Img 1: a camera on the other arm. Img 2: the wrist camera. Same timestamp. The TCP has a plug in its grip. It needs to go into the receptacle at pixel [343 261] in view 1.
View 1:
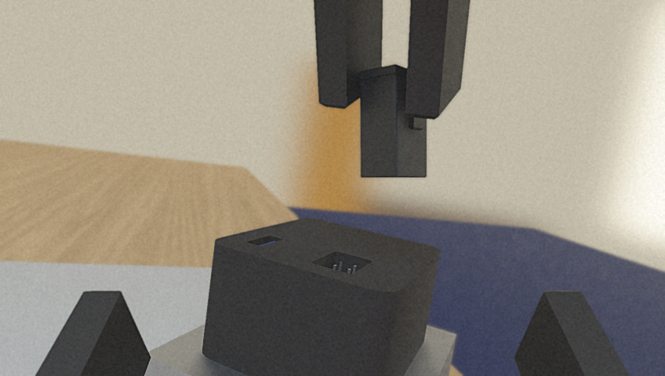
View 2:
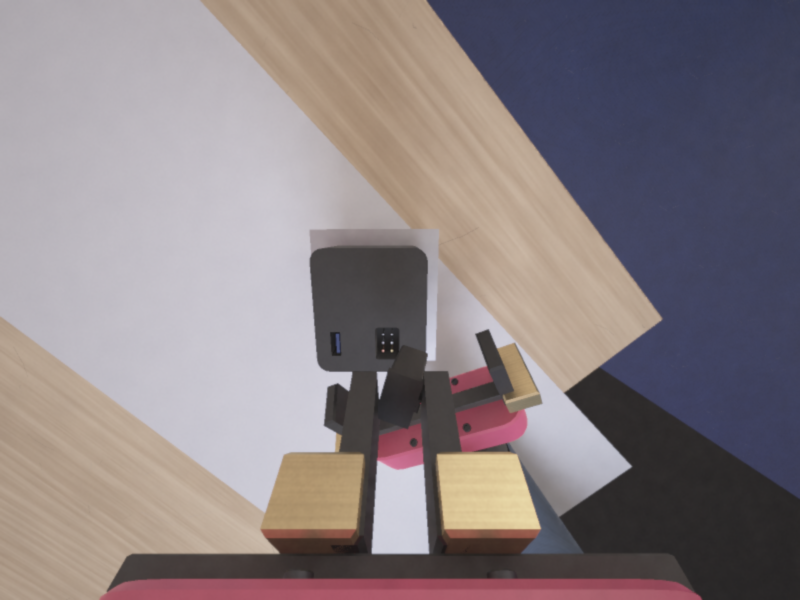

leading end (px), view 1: [394, 177]
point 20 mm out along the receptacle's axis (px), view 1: [354, 188]
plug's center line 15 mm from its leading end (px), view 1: [394, 118]
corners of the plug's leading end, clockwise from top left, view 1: [358, 177], [396, 177], [428, 177], [392, 177]
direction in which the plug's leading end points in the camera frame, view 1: [0.00, 1.00, 0.02]
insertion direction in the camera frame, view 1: [-0.15, 0.98, 0.12]
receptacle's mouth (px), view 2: [387, 343]
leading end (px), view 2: [410, 366]
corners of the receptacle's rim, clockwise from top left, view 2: [374, 327], [399, 327], [399, 359], [375, 359]
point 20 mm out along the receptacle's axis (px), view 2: [385, 361]
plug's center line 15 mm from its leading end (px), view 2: [403, 383]
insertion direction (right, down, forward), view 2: [0.00, -0.23, 0.97]
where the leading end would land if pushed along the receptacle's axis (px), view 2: [408, 343]
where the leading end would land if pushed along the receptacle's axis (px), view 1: [378, 271]
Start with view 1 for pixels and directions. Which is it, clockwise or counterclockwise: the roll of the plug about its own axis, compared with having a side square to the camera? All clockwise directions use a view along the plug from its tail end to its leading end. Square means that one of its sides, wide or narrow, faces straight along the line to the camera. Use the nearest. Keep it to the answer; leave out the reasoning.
clockwise
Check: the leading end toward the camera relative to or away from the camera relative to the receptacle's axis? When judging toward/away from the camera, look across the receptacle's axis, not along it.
toward
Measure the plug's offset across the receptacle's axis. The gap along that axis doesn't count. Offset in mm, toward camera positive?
2.9 mm
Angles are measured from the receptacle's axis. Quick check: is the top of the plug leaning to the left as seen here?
Yes.
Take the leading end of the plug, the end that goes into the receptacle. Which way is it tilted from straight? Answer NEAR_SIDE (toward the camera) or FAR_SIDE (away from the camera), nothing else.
NEAR_SIDE
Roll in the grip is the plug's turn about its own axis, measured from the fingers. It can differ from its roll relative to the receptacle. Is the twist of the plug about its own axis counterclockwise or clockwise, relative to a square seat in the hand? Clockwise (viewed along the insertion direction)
clockwise
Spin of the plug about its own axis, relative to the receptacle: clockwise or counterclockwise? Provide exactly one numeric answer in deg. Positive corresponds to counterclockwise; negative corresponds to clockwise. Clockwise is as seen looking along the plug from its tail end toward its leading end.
-16
